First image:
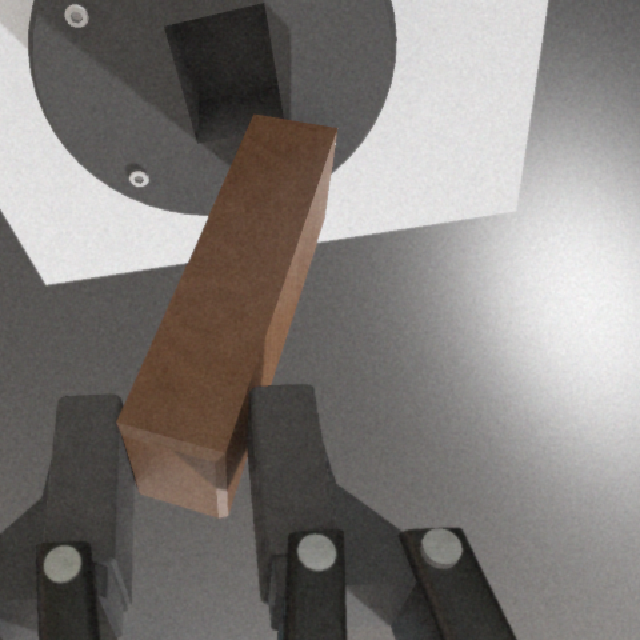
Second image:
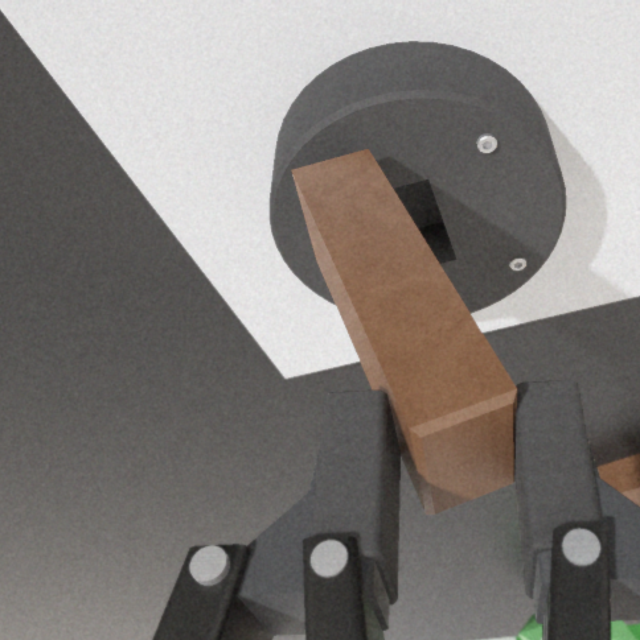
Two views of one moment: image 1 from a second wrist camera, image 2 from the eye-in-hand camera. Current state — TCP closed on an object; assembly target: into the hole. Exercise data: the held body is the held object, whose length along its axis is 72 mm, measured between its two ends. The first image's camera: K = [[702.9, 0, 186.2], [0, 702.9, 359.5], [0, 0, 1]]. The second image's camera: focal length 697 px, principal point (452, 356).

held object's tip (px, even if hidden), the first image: (292, 165)
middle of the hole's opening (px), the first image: (228, 79)
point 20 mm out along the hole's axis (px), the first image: (227, 143)
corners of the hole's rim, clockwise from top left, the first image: (163, 26), (264, 2), (285, 126), (197, 143)
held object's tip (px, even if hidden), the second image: (339, 204)
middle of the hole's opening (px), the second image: (406, 231)
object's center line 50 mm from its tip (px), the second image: (420, 361)
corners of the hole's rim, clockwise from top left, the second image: (350, 200), (428, 179), (456, 259), (387, 277)
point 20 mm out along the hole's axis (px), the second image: (410, 291)
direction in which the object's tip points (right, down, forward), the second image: [-0.38, -0.67, 0.64]
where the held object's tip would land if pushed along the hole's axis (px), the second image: (340, 184)
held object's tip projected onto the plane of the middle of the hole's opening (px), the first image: (291, 144)

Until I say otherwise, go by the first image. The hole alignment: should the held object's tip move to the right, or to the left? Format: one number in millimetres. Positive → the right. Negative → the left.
-12.0

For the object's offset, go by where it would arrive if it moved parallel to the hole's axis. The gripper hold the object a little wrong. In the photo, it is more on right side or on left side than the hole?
Right side

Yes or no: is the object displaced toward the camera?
No

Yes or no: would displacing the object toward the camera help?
Yes

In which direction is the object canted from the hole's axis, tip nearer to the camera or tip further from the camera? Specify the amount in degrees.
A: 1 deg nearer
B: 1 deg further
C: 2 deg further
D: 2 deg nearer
D

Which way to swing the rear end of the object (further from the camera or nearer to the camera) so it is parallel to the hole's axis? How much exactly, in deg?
nearer, 2 deg

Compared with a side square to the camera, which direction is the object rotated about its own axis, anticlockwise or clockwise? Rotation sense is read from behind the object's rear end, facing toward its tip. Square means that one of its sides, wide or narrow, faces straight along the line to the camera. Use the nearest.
anticlockwise

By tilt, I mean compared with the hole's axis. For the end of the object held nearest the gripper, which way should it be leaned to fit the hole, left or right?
right

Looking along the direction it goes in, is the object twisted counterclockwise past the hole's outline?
No.

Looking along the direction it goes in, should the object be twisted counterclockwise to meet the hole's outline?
Yes.
